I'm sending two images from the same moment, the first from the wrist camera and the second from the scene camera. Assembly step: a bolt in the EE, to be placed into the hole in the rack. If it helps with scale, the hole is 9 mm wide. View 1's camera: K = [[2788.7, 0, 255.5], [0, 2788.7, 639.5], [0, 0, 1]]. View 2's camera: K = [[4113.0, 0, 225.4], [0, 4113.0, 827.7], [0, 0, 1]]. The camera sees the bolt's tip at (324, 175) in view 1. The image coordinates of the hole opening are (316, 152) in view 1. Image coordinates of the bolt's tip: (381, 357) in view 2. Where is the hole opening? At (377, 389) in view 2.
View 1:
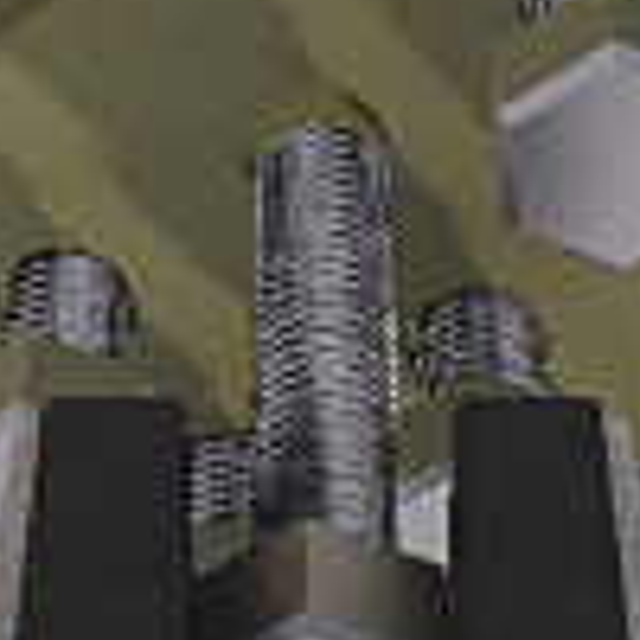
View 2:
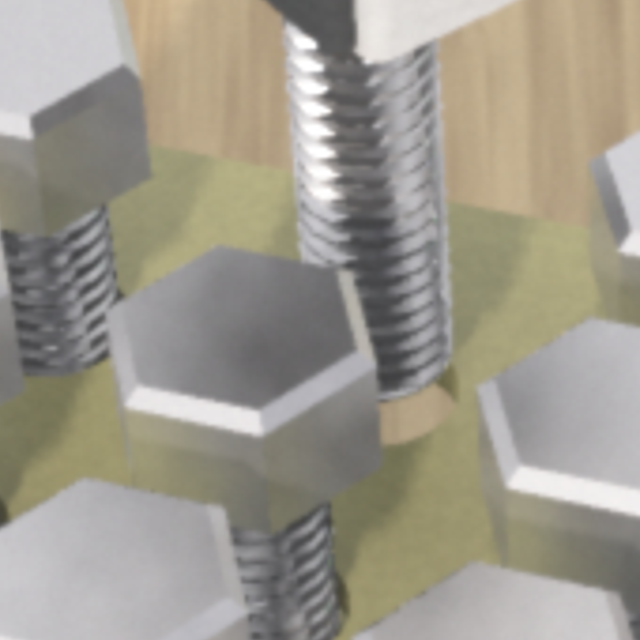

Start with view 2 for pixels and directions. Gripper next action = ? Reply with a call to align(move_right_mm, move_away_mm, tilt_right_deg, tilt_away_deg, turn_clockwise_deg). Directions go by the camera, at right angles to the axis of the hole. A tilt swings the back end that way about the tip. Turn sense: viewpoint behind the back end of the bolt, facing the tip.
align(-0.3, 0.3, 0, 0, 0)
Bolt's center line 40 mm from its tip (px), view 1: (321, 621)
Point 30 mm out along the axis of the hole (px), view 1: (316, 461)
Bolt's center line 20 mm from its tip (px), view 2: (362, 65)
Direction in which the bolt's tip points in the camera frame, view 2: [0.08, 0.66, 0.74]
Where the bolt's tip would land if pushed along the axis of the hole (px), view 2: (383, 393)
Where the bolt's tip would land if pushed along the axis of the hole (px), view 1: (324, 151)
